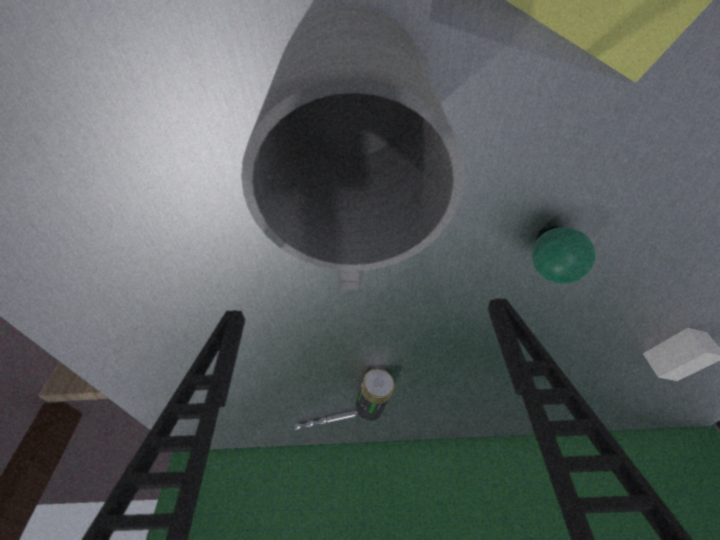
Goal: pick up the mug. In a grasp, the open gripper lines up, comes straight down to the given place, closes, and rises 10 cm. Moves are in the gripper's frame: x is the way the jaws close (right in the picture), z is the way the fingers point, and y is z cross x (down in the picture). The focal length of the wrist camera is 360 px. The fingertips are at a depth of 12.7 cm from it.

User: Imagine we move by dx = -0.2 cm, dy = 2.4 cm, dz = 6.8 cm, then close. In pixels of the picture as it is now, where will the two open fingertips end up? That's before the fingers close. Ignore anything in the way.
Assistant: (277, 238) and (439, 230)

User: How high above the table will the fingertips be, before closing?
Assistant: 4.5 cm

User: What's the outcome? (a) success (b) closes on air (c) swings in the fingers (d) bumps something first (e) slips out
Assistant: a

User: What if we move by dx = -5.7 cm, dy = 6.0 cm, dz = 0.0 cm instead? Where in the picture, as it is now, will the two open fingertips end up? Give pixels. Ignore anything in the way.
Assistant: (159, 395) and (339, 388)

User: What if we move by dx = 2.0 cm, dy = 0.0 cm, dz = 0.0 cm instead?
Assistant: (300, 312) and (546, 301)

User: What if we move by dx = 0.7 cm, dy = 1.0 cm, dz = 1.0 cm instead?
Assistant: (273, 307) and (493, 298)

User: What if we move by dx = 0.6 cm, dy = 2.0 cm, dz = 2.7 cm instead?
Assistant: (280, 292) and (474, 283)

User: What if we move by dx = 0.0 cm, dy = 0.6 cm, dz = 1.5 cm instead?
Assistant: (255, 292) and (474, 282)

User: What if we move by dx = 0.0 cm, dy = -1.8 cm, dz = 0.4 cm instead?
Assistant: (230, 270) and (497, 258)

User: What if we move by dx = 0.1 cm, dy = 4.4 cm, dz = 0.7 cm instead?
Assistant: (275, 359) and (466, 351)

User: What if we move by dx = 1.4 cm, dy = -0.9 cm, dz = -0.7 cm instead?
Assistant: (274, 312) and (543, 301)
